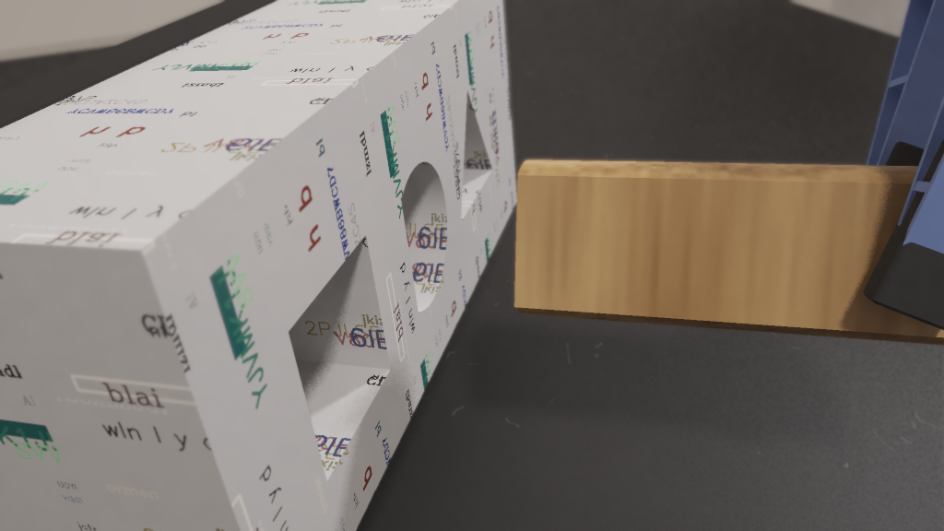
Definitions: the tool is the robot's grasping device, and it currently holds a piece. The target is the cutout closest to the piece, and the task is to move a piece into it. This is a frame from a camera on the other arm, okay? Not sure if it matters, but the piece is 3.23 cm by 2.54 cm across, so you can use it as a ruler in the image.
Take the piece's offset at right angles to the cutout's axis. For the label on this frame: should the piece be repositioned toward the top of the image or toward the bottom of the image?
Bottom
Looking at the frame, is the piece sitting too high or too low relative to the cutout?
Too high
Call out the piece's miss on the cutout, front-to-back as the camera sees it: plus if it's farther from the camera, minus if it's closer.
-1.2 mm
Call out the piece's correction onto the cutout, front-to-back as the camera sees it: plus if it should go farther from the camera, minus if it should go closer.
+1.2 mm
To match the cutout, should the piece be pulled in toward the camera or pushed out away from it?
Pushed out
